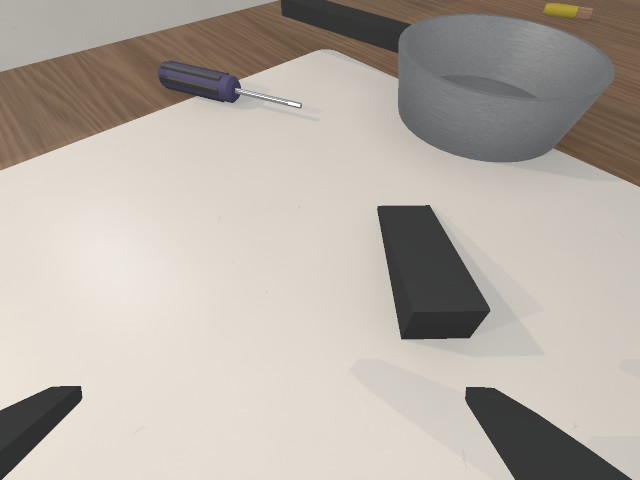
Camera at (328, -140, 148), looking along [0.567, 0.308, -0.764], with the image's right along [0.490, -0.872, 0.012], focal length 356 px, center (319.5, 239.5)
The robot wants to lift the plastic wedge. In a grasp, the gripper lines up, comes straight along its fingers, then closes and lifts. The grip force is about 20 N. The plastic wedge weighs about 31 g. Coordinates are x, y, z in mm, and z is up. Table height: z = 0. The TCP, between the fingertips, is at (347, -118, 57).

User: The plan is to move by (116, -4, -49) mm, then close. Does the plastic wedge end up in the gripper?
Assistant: Yes

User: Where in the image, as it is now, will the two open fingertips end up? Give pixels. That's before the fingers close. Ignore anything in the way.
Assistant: (322, 226) and (499, 227)

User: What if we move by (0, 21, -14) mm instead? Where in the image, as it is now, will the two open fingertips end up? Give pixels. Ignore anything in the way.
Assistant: (57, 369) and (379, 370)
